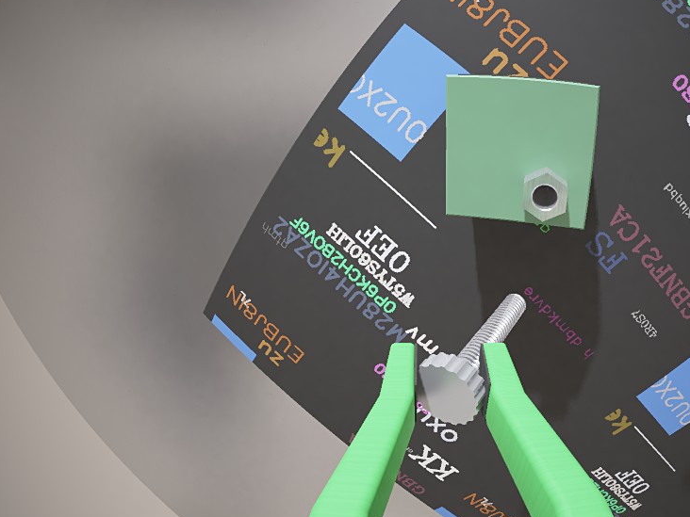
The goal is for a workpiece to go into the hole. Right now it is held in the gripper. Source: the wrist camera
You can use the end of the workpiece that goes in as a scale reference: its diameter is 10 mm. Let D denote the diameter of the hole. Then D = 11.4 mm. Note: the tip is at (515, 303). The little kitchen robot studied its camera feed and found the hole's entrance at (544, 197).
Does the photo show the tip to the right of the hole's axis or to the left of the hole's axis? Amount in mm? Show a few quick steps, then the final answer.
Tip at (515, 303), hole at (544, 197)
Gap along the axis ≈ 28.3 mm
Pushed straight in, it lands at (518, 273)
Its miss has a component of 23.8 px to the left
Scale that way ≈ 2.12 px/mm
Offset = 23.8 / 2.12 = 11.2 mm
=> left, 11.2 mm

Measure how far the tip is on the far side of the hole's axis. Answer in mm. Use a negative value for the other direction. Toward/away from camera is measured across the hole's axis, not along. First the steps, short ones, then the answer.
Tip at (515, 303), hole at (544, 197)
Gap along the axis ≈ 28.3 mm
Pushed straight in, it lands at (518, 273)
Its miss has a component of 77.3 px further from the camera
Scale that way ≈ 1.99 px/mm
Offset = 77.3 / 1.99 = 38.8 mm
=> +38.8
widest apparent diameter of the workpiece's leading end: 22 px
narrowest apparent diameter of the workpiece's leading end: 18 px
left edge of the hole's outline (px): (532, 197)
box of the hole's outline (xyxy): [532, 185, 557, 209]
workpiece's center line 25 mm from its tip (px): (493, 333)
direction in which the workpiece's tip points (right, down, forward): [0.53, -0.45, 0.72]
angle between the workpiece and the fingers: 32 deg
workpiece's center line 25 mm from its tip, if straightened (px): (511, 337)
